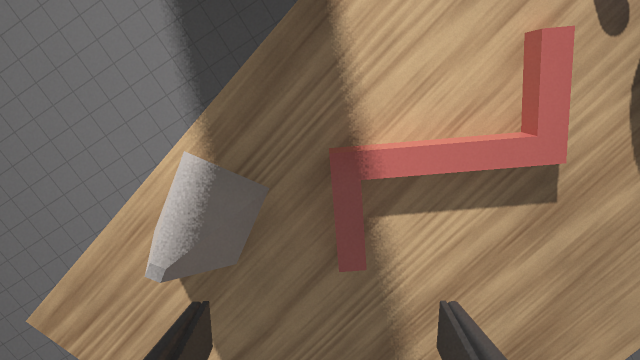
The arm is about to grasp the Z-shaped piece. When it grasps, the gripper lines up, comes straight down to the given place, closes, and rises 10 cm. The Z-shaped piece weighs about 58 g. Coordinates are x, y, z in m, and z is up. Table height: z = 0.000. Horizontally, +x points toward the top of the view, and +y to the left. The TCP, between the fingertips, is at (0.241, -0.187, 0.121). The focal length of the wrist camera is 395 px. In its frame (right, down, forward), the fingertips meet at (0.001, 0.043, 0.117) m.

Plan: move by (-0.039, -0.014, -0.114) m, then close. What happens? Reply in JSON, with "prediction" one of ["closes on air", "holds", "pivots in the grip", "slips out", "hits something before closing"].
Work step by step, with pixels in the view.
Open fingertips: (291, 268) and (403, 268)
Their height above the table: 0.007 m
Way in: clear.
The fingers overlap it by 0.011 m from their tips.
Width at the pads: 0.015 m
Once gripped, the pads press on it head-on.
Weight: about 58 g
Center of mass: (442, 155), 0.081 m horizontally from the middle of where it's gripped
The pads can hold that.
Answer: {"prediction": "holds"}
